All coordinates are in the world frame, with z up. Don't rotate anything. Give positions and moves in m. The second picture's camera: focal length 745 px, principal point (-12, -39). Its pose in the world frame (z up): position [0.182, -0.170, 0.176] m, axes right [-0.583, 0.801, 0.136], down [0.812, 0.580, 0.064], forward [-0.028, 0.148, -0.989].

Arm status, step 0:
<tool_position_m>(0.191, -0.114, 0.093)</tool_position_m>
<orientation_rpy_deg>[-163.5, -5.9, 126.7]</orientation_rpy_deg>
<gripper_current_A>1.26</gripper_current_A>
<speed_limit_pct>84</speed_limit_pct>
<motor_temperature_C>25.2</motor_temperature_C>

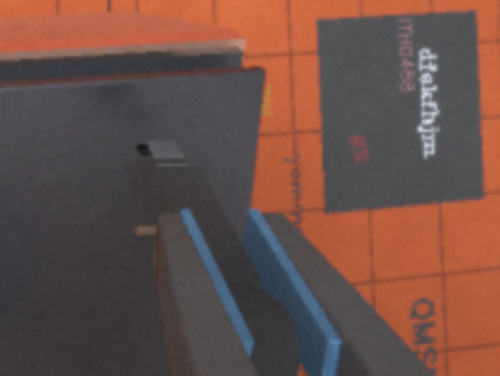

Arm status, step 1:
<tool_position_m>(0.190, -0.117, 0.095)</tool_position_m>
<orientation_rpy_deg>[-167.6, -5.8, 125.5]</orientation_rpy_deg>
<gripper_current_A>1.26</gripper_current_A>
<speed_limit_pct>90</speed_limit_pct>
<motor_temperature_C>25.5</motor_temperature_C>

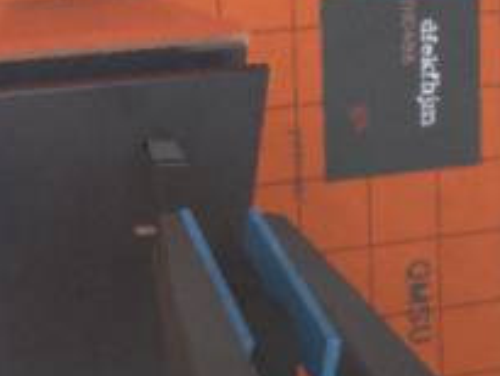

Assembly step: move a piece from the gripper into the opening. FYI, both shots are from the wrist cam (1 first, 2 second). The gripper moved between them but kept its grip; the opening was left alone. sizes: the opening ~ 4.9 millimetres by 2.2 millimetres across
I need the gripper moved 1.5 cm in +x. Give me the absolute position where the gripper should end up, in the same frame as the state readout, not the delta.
(0.205, -0.117, 0.095)
